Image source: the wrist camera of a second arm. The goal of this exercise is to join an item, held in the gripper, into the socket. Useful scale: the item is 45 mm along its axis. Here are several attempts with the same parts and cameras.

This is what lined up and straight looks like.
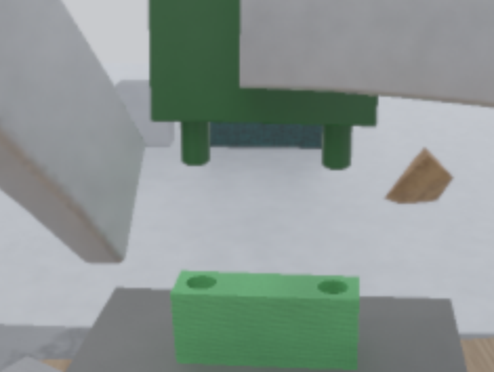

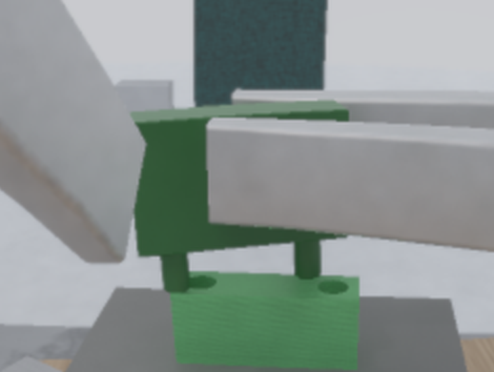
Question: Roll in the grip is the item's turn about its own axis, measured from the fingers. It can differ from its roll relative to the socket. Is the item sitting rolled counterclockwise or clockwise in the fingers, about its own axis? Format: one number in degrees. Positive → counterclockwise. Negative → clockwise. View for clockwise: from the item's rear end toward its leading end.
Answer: 17.3
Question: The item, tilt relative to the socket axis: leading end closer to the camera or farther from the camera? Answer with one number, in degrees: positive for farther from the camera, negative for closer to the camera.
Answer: -2.8

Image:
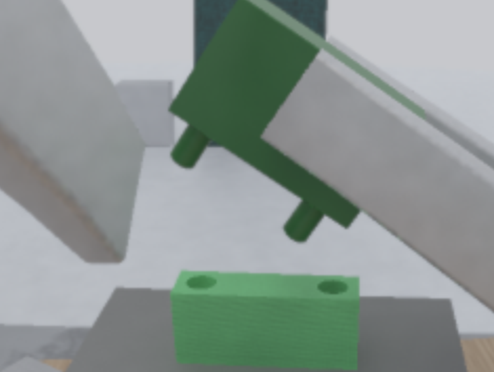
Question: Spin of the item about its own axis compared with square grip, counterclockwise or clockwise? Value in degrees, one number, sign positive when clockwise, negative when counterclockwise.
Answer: 0.0

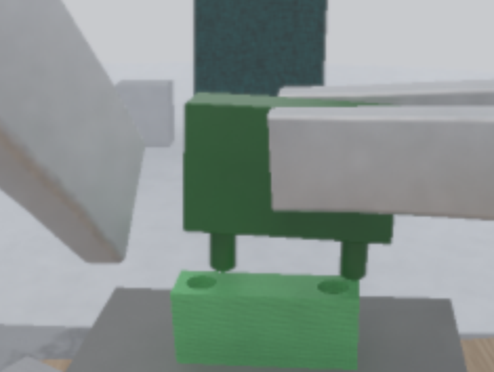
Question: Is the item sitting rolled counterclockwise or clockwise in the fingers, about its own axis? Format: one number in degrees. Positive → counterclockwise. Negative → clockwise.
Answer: 0.0
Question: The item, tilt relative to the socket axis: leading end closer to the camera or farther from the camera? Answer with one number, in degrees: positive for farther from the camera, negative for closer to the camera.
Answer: -2.0

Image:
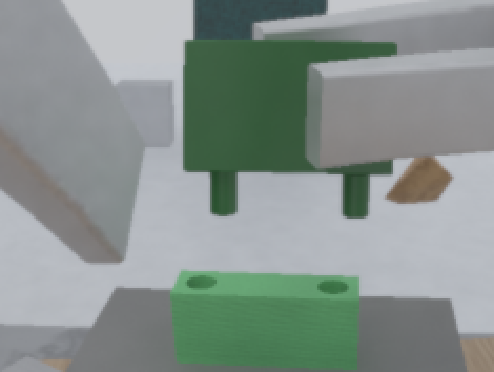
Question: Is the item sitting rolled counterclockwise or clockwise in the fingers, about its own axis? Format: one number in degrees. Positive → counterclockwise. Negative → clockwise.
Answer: -29.4
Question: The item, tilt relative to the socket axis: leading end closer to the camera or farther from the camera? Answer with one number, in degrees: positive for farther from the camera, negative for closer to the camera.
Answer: -10.2

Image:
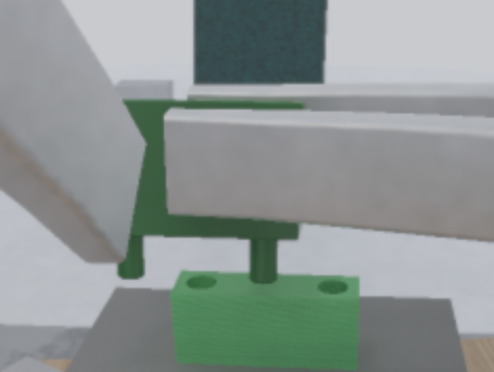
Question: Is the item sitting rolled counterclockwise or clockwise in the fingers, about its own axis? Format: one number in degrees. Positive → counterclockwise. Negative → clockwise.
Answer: 0.0
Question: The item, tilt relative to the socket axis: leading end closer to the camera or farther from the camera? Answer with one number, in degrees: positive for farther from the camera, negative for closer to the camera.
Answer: -11.7

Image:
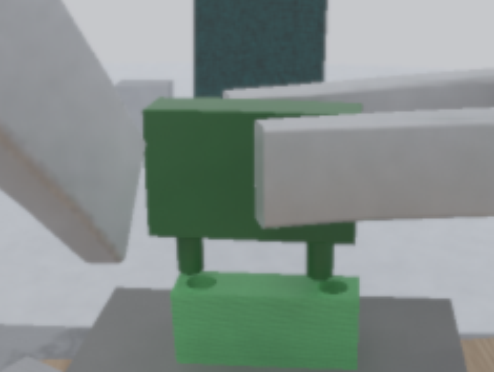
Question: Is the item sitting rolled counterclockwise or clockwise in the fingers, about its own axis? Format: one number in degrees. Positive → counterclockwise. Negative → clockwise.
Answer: -23.3
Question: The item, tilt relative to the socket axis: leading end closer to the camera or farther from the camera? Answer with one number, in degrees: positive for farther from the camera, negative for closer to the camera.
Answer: -0.6

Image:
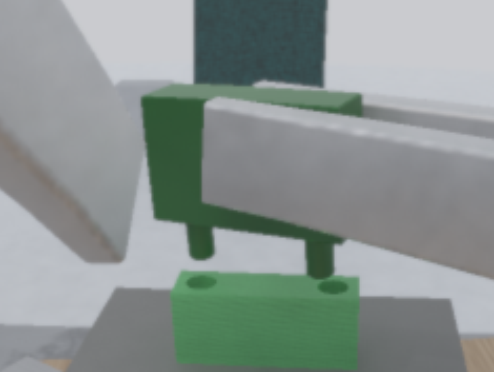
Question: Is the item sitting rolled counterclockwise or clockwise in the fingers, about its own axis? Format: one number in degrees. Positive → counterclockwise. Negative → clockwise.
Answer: -3.6
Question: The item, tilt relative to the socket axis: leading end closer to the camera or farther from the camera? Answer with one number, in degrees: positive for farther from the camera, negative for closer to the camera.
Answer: 0.8
